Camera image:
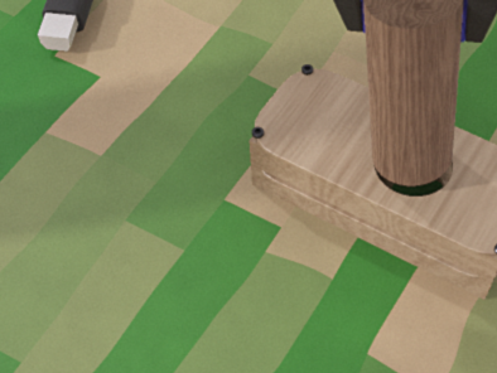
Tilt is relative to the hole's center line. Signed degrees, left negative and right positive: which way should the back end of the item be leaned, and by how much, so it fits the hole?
+7.1°
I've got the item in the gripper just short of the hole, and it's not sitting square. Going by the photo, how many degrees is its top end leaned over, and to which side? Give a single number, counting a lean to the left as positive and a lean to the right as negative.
7.1°
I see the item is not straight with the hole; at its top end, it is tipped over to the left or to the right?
It is tipped to the left.
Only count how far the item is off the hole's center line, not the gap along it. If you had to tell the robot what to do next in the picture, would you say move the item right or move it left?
I'd say move it right.
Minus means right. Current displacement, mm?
1.3 mm
